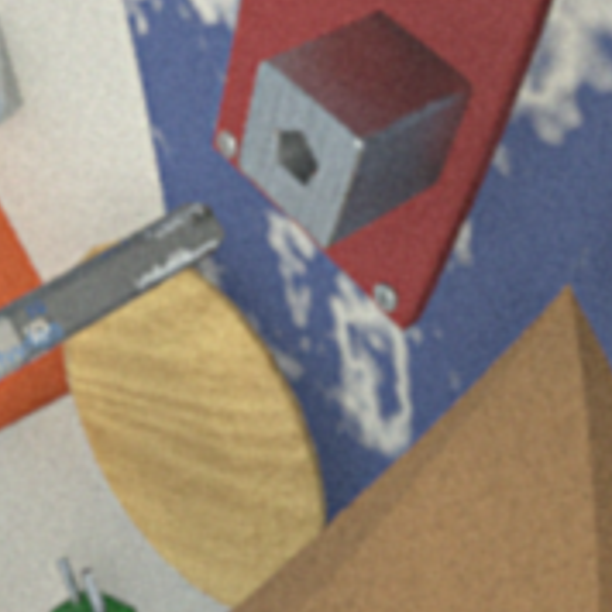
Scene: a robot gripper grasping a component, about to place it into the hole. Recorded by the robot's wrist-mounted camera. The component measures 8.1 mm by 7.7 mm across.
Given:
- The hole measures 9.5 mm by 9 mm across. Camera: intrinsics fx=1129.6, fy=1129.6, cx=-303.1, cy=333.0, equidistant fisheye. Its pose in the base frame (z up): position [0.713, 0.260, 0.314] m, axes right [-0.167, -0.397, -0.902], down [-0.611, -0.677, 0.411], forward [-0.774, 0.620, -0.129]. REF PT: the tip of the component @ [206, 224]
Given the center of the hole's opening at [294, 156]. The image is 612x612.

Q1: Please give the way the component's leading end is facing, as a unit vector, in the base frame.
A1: [0.04, 0.03, -1.00]

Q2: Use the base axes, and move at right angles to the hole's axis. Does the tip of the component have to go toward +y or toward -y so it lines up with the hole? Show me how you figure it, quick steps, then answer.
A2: Move toward the bottom of the picture ≈ -2.9 mm, along [-0.54, -0.84, 0.00]
Move further from the camera ≈ 2.3 mm, along [-0.84, 0.54, 0.00]
y: -2.9 × -0.84 + 2.3 × 0.54 = 3.7 mm
Final answer: +y

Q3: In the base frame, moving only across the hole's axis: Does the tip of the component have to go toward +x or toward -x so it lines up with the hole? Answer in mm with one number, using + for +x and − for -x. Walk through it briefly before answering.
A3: Move toward the bottom of the picture ≈ -2.9 mm, along [-0.54, -0.84, 0.00]
Move further from the camera ≈ 2.3 mm, along [-0.84, 0.54, 0.00]
x: -2.9 × -0.54 + 2.3 × -0.84 = -0.4 mm
Final answer: -0.4

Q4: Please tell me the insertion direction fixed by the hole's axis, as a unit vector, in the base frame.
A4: [0.00, 0.00, -1.00]

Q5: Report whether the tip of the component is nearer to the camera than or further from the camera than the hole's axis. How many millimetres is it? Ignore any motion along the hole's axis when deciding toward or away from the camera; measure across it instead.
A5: Nearer, 2.3 mm

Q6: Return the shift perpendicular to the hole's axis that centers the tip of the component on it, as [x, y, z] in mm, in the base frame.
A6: [-0.3, 3.6, 0.0]

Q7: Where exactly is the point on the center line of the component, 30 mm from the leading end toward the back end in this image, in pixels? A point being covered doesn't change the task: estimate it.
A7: [38, 322]

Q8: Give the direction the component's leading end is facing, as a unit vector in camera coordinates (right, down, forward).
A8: [0.88, -0.46, 0.12]

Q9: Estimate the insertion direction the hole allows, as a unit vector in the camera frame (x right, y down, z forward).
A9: [0.90, -0.41, 0.13]

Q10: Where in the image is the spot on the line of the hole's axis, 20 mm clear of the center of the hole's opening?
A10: [199, 205]

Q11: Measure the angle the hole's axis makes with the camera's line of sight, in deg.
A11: 51 degrees

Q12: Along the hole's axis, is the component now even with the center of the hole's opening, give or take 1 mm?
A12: No

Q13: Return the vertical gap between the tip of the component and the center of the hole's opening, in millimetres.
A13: 21.7 mm

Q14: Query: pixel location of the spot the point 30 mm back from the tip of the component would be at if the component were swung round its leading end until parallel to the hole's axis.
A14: [34, 312]

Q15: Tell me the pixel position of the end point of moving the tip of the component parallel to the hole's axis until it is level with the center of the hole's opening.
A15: [311, 169]

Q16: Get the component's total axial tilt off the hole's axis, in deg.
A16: 3 degrees
